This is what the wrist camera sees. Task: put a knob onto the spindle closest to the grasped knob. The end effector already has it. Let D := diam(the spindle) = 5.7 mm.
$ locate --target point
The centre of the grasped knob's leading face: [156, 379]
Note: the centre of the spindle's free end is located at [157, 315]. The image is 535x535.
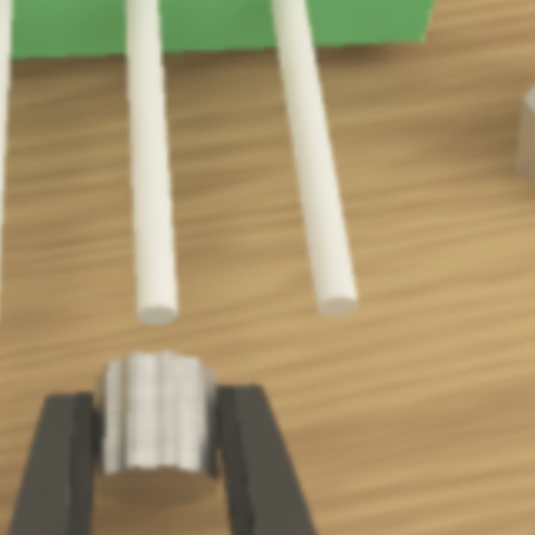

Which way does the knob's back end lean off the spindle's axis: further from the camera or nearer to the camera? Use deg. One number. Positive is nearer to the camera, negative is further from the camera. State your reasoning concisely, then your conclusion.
If it were straight, the knob would be seen about 64° from end-on
It's seen about 64° from end-on
Its back end leans 64 - 64 = 0°
So: 0
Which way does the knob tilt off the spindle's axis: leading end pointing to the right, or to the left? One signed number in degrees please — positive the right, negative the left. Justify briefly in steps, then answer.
Leading end at [156, 379]
10 mm back along its center line: [156, 442]
If it were straight, that would be at [159, 442]
The difference has a component of 2.7 px to the left
At about 6.96 px/mm, that's 2.7 / 6.96 = 0.4 mm
Its back end leans asin(0.4 / 10) = 2° that way, so its leading end points to the right
So: 2
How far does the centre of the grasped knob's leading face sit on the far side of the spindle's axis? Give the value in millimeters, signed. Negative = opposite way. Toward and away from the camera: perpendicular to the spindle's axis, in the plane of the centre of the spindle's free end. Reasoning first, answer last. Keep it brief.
Leading end at [156, 379], spindle at [157, 315]
Gap along the axis ≈ 6.4 mm
Pushed straight on, it lands at [154, 342]
Its miss has a component of 26.9 px further from the camera
Scale that way ≈ 3.3 px/mm
Offset = 26.9 / 3.3 = 8.2 mm
So: 8.2
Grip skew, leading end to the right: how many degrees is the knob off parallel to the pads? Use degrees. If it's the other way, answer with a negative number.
2
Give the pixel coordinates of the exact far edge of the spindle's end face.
[157, 324]
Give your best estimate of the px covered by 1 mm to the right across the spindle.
6.9
